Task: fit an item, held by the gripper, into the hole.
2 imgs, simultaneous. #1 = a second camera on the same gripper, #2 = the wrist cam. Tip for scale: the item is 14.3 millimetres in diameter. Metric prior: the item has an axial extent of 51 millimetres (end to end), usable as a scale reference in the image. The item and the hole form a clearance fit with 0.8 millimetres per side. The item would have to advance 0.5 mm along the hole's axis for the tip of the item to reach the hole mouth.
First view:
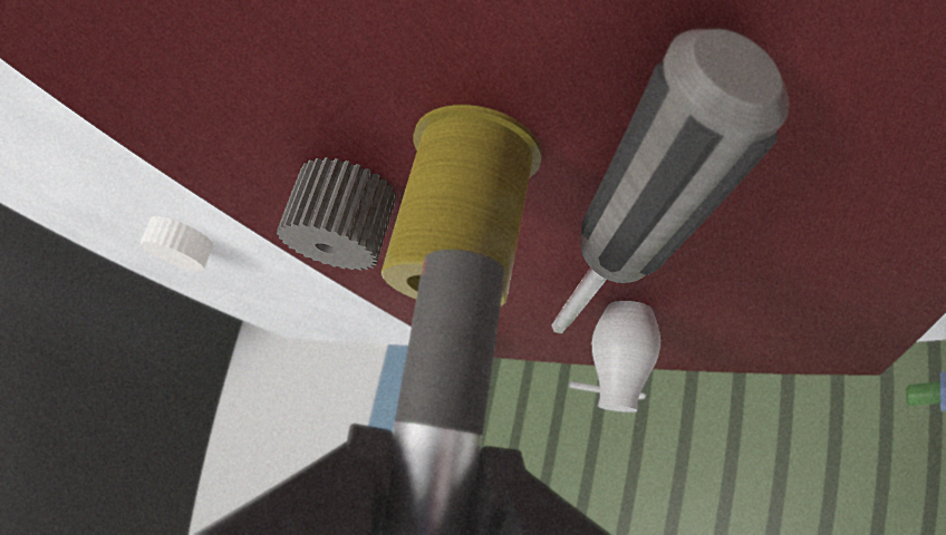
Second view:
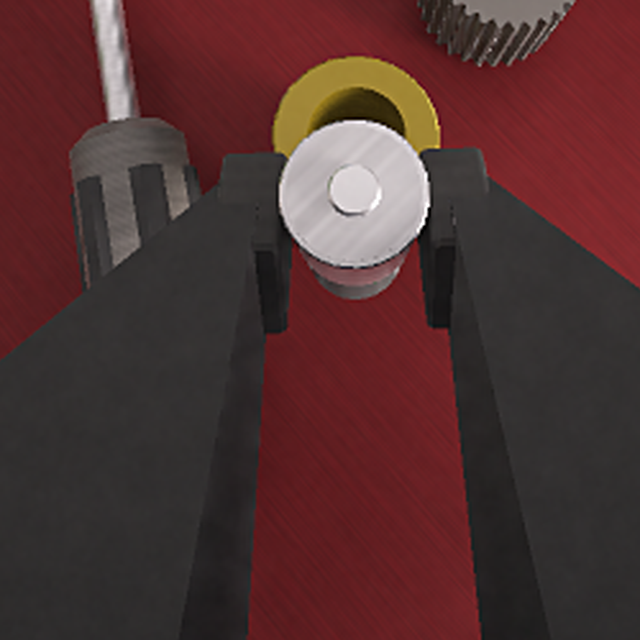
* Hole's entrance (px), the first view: (443, 289)
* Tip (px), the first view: (464, 264)
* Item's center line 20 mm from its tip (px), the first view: (446, 377)
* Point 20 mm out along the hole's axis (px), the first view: (421, 382)
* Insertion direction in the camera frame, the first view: [0.20, -0.91, 0.35]
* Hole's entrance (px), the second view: (356, 134)
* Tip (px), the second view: (355, 251)
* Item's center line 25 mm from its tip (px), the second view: (354, 228)
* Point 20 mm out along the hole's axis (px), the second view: (365, 95)
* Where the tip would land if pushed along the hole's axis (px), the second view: (355, 251)
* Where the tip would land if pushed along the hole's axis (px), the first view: (465, 262)
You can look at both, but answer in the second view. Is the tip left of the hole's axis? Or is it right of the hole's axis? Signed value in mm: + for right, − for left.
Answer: -0.1
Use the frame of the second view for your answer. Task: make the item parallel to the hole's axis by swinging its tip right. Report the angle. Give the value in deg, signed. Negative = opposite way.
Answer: -3
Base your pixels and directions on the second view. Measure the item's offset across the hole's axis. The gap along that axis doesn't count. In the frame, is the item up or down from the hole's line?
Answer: It's down from the line in the frame.
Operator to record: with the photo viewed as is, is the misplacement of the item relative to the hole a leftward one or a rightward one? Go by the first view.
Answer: Rightward
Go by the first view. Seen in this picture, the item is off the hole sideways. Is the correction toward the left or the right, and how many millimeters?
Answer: Toward the left, 2.9 mm
